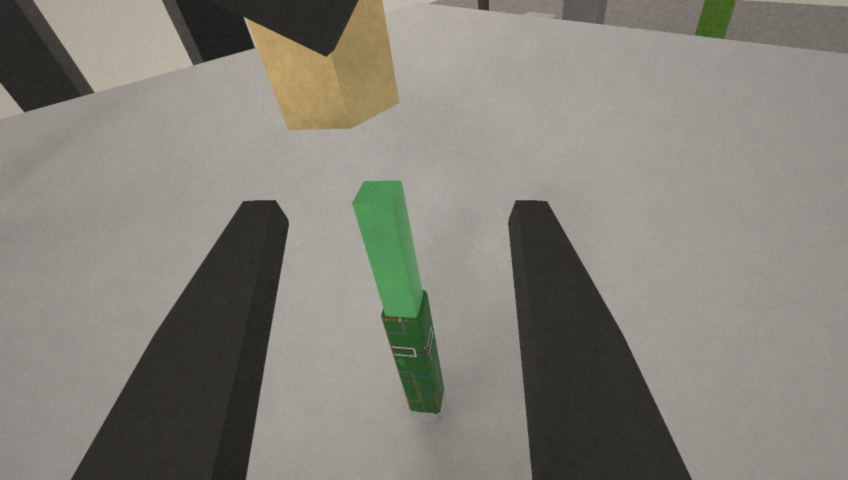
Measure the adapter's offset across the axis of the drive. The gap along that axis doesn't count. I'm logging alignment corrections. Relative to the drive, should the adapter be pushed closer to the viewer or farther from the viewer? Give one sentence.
It should be pushed farther from the viewer.
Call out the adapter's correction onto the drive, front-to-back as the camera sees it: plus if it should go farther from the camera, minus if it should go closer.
+5.9 mm
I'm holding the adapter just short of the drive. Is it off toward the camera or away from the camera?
It's off toward the camera.
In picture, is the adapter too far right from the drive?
No
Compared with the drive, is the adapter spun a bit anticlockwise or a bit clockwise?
clockwise
